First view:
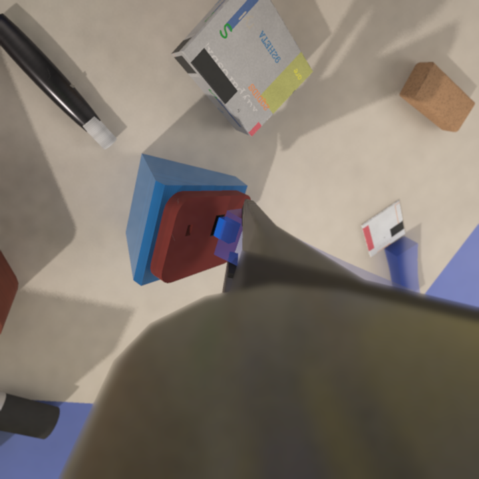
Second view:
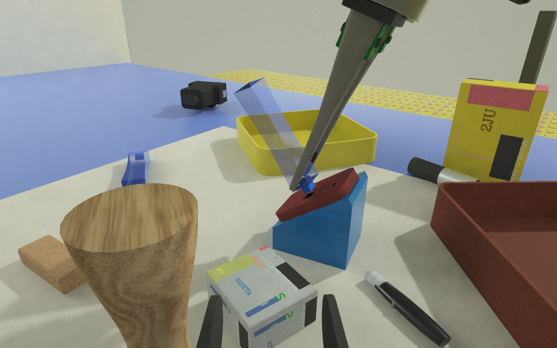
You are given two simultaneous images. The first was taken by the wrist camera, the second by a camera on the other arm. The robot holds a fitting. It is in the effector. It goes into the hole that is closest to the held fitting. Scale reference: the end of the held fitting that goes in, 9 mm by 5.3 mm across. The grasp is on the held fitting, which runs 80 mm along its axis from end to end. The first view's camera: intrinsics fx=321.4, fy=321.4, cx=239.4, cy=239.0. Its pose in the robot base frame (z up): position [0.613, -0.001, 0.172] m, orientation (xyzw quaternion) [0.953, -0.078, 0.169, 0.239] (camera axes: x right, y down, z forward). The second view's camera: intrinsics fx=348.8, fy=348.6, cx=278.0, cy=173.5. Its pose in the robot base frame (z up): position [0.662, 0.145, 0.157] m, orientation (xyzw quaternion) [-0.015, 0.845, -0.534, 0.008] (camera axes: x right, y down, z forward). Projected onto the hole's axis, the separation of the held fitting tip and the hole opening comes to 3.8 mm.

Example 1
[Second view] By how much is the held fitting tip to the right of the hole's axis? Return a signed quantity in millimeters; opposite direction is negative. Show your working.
Tip at (310, 189), hole at (308, 195)
Gap along the axis ≈ 3.8 mm
Pushed straight in, it lands at (312, 194)
Its miss has a component of 3.8 px to the right
Scale that way ≈ 1.46 px/mm
Offset = 3.8 / 1.46 = 2.6 mm
Final answer: 2.6
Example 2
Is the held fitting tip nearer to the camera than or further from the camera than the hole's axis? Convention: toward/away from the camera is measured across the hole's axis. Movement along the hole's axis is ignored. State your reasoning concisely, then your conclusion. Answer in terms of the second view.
The second view: tip at (310, 189), hole at (308, 195)
The first view: tip at (219, 225), hole at (217, 225)
Let g be the gap along the axis, d the offset away from the second view's camera, and s the offset to the right in the second view
s ≈ 2.6 mm
In the second view it looks 2.8 mm out along the axis: 0.97 g + 0.23 d = 2.8
In the first view it looks -0.3 mm across the axis (down is positive): 0.61 d + 0.79 s = -0.3
Solving: g = 3.8 mm, d = -3.9 mm
Final answer: nearer
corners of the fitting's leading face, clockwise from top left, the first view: (218, 217), (225, 216), (220, 233), (213, 235)
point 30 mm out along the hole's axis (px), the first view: (271, 254)
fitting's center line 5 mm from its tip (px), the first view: (228, 230)
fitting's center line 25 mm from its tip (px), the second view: (291, 157)
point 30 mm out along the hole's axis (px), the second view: (286, 157)
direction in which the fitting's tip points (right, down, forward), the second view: [0.51, 0.85, 0.14]
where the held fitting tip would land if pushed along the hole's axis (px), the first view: (213, 222)
